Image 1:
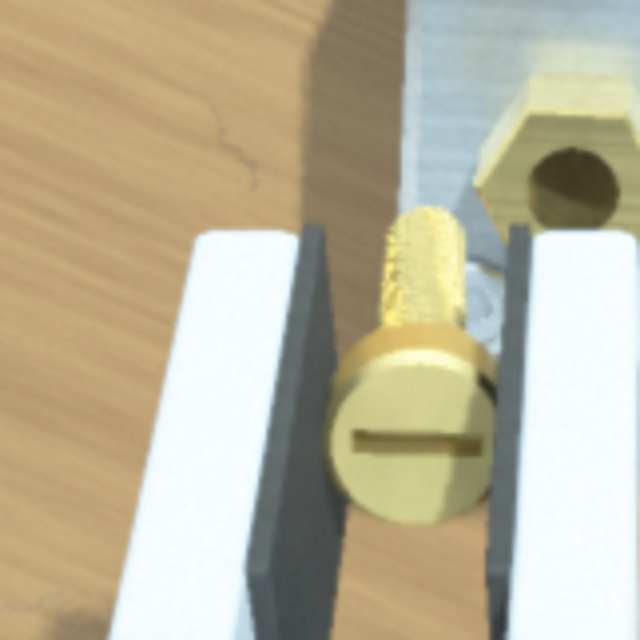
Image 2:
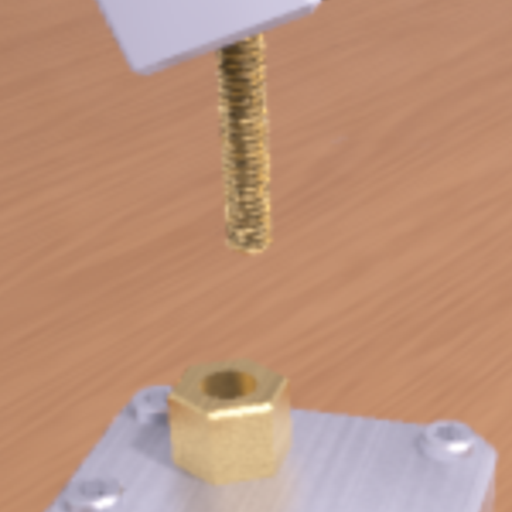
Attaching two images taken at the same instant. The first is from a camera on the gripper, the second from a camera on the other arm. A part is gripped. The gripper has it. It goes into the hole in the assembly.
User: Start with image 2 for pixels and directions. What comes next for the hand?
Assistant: Swing the part's rear end 5° away from the camera, pivoting on its leading end. Shift the part 3.2 mm left and 8.2 mm toward the camera. Then guide it straight in.
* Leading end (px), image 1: (426, 242)
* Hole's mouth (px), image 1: (572, 192)
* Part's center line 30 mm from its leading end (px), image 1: (418, 417)
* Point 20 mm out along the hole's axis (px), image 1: (561, 295)
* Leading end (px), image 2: (249, 243)
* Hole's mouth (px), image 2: (228, 384)
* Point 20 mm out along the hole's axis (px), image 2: (217, 212)
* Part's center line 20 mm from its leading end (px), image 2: (240, 66)
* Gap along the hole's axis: 12.8 mm
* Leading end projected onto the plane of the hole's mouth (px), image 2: (255, 348)
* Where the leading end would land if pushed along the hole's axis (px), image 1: (442, 180)
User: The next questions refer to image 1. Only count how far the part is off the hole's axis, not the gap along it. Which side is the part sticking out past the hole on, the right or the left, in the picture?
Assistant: left
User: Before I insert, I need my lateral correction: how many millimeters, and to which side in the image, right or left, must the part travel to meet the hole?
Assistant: 8.8 mm, right
